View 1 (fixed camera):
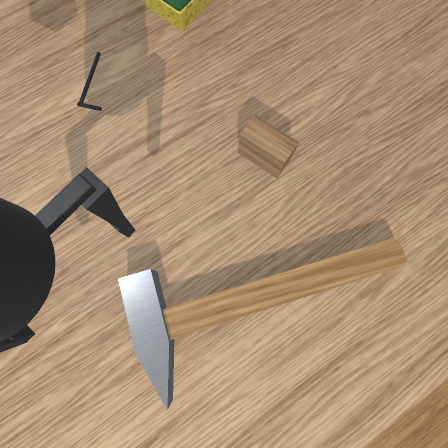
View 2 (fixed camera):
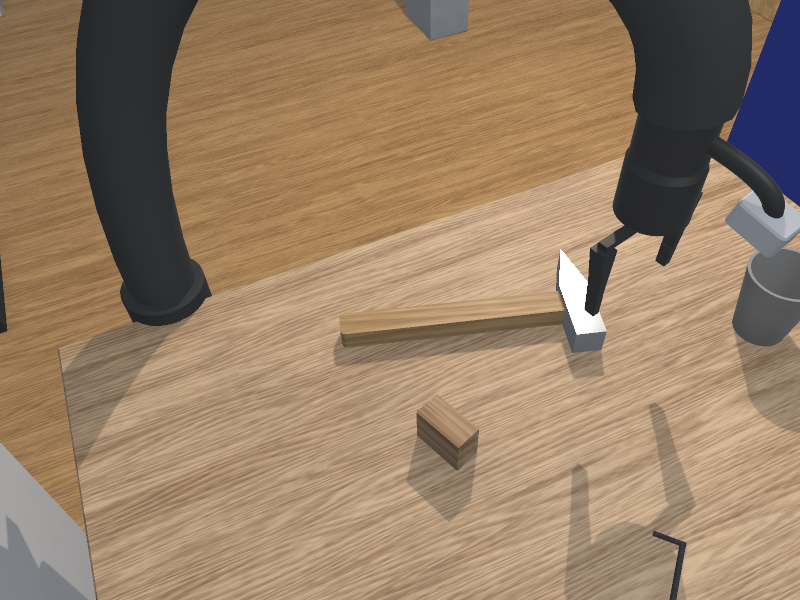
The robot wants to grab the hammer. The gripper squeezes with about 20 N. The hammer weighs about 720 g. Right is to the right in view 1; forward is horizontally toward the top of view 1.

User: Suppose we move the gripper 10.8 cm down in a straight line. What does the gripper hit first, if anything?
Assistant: The table
